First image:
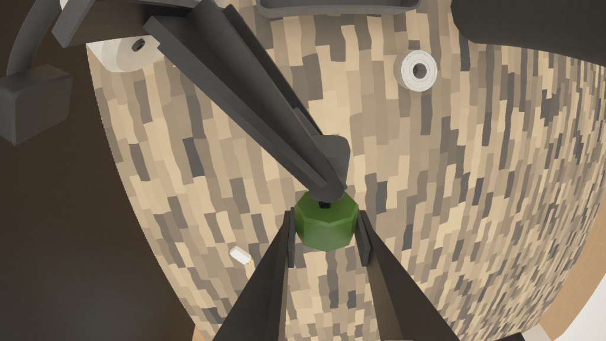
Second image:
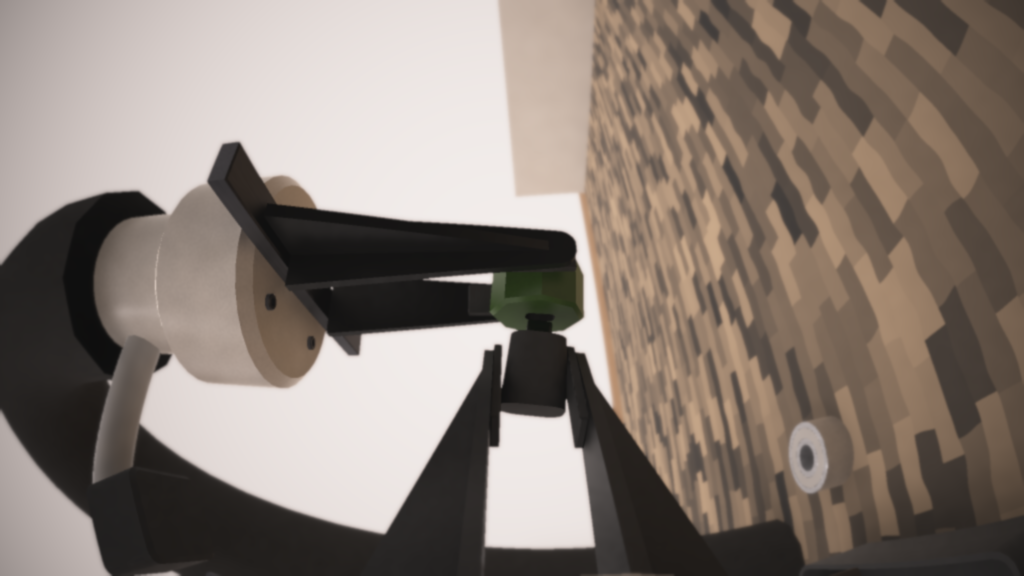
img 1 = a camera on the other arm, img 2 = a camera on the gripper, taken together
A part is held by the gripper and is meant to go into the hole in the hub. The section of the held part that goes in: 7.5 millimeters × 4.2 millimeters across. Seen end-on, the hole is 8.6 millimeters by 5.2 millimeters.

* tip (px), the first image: [325, 199]
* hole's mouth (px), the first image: [324, 202]
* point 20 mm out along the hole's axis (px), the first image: [326, 162]
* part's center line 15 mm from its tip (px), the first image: [326, 170]
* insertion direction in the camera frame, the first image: [0.00, 0.87, 0.50]
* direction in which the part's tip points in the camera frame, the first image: [0.01, 0.84, 0.54]
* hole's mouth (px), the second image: [539, 317]
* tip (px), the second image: [539, 323]
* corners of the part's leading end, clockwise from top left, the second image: [527, 319], [553, 321], [551, 327], [526, 324]
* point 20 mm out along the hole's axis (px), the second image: [537, 382]
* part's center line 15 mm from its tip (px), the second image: [535, 371]
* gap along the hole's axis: 1.8 mm
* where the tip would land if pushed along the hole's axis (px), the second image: [539, 317]
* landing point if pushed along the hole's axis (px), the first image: [325, 202]

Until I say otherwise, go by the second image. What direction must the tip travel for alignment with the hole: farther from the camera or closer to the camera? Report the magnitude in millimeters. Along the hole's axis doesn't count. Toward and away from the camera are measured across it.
0.2 mm closer

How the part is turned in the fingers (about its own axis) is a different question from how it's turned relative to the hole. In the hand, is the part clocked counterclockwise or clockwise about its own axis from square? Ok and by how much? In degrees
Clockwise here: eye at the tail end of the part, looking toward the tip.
0.0°

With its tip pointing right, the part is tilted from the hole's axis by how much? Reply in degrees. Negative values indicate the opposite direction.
2.8
